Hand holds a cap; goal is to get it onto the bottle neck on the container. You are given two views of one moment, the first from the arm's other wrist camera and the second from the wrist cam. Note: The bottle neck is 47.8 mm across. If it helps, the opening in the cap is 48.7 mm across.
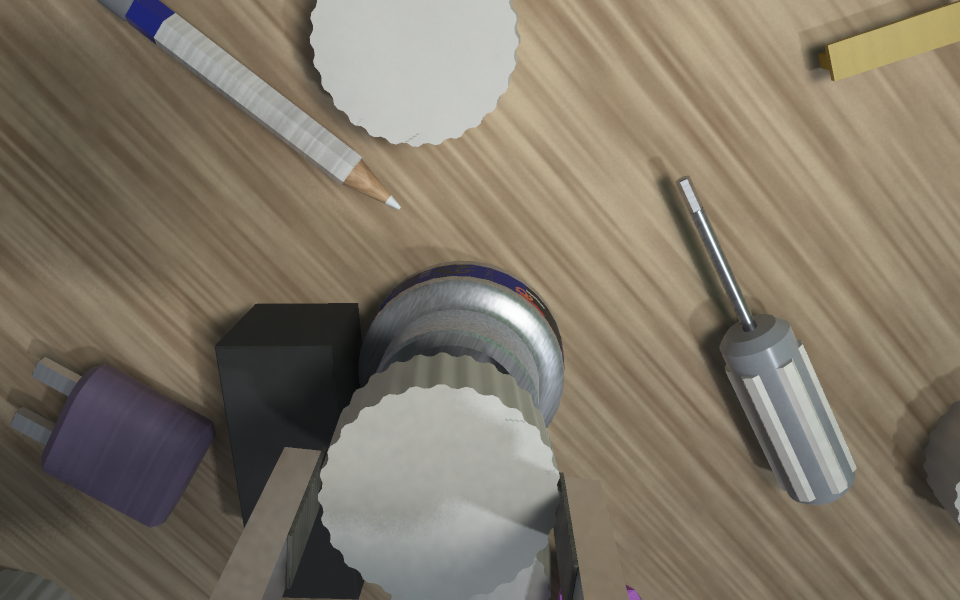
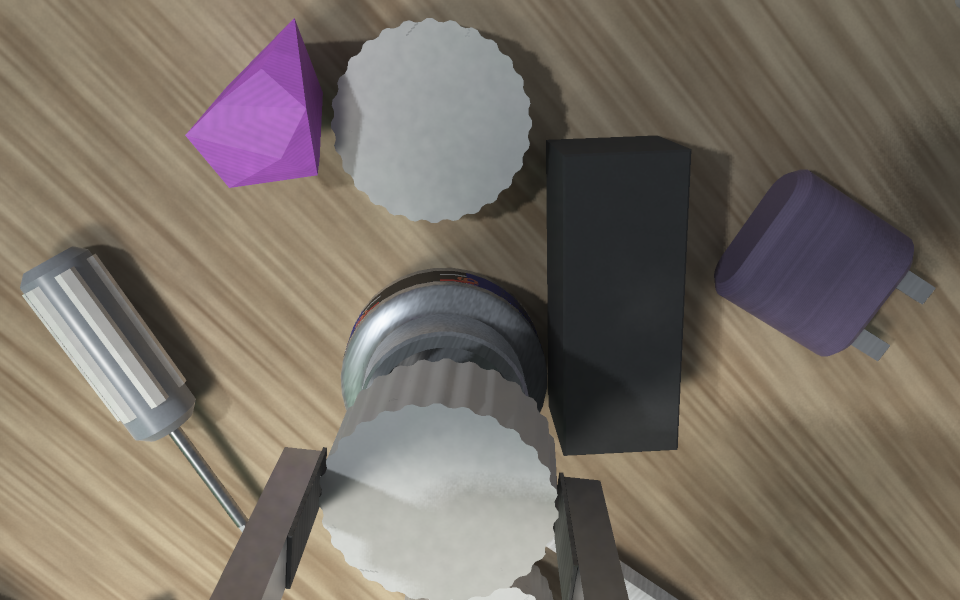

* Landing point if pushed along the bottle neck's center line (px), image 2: (445, 413)
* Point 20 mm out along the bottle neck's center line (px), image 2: (445, 447)
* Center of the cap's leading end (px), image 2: (446, 455)
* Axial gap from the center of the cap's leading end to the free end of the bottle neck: 24 mm
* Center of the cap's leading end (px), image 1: (441, 456)
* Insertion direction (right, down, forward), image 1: [0.07, -0.34, 0.94]
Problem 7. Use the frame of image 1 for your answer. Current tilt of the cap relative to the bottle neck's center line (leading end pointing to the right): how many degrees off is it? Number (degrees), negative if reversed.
-4.8
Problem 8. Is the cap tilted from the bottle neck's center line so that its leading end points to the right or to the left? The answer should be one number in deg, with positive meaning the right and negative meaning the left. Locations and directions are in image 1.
-4.8
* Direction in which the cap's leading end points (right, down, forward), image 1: [-0.03, -0.26, 0.97]
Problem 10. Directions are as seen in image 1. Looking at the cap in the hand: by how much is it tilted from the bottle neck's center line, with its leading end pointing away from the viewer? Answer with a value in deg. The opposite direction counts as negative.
6.2
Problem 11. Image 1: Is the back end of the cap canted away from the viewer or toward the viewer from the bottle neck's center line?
Toward
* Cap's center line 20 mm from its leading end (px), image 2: (437, 505)
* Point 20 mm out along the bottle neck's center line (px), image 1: (444, 447)
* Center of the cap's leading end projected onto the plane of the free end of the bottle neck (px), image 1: (452, 409)
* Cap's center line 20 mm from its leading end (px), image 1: (440, 495)
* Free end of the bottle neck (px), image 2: (445, 413)
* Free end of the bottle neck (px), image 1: (453, 410)
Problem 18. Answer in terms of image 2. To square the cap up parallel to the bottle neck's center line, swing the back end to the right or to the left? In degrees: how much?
Right, 6.0°
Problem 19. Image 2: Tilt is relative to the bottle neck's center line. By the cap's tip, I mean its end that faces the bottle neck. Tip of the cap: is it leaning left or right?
Right.
